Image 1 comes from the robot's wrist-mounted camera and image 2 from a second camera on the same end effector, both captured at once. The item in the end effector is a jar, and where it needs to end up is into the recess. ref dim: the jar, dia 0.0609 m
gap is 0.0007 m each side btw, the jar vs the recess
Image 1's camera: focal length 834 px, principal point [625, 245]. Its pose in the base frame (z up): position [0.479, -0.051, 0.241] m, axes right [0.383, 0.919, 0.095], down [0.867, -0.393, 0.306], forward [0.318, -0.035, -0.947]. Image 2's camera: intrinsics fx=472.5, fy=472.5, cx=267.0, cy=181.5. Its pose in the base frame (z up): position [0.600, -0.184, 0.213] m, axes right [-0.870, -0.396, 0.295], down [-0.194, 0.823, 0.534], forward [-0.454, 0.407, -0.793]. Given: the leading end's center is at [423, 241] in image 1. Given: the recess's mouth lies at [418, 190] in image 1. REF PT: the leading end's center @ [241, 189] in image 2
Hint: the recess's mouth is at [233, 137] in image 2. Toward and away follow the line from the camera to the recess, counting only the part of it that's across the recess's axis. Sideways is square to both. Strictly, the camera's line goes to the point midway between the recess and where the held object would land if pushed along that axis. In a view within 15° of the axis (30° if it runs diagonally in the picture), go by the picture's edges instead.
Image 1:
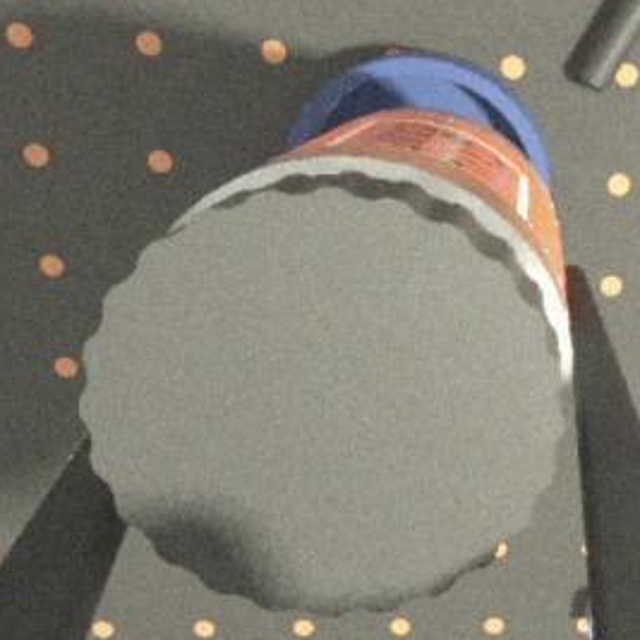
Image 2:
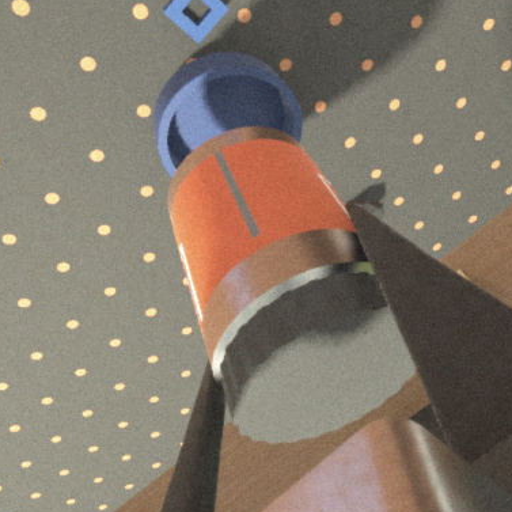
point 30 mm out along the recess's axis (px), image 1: [400, 221]
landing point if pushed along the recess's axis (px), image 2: [220, 144]
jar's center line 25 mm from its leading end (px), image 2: [260, 228]

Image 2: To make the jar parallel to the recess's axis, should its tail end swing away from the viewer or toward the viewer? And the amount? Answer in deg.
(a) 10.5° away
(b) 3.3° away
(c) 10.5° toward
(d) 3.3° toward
d

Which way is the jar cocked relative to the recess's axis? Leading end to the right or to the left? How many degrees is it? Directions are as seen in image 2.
0.8° left

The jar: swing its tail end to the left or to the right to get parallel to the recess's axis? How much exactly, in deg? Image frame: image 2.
0.8° left
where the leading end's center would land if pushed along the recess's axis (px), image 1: [443, 198]
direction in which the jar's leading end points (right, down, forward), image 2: [-0.33, -0.57, 0.76]
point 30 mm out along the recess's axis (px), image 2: [249, 170]
